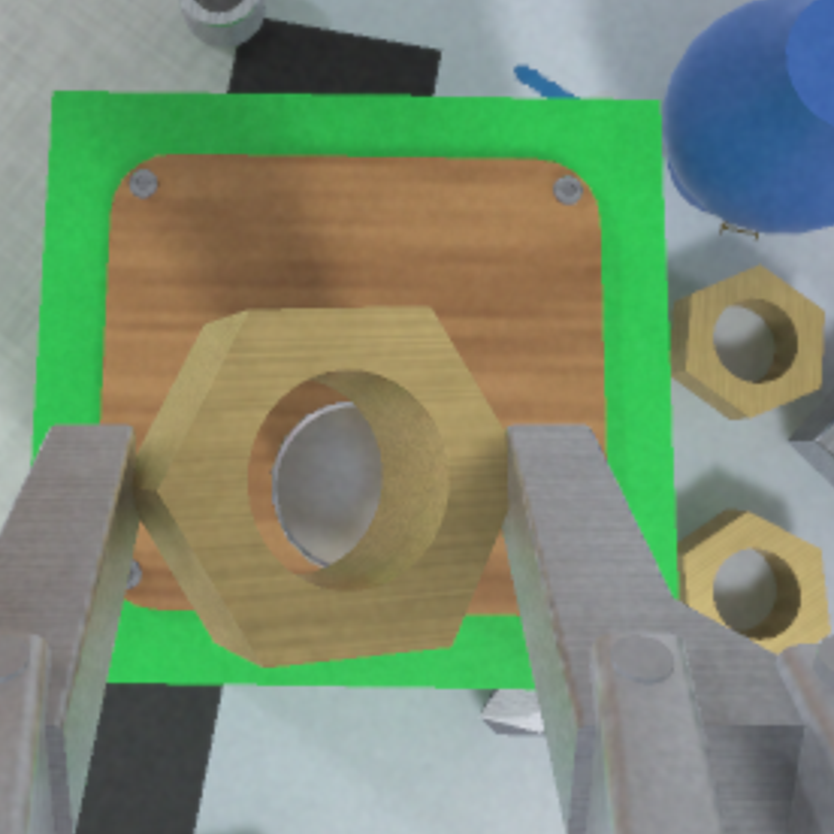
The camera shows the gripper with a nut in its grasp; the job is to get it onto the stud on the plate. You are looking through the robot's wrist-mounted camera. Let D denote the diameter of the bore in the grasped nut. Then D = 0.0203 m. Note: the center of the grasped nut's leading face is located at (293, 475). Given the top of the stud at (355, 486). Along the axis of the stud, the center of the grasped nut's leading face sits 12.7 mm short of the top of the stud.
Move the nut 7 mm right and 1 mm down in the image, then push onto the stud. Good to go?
Not yet. Swing the nut's back end 20 degrees left, pivoting on its leading end. Then make that move, and slide it straight on.
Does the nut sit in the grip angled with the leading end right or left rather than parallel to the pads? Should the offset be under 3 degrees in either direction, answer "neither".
left
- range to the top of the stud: 15.7 cm
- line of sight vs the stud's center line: 2 degrees
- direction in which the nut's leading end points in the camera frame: [-0.34, 0.18, 0.92]
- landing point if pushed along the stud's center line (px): (295, 473)
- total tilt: 20 degrees
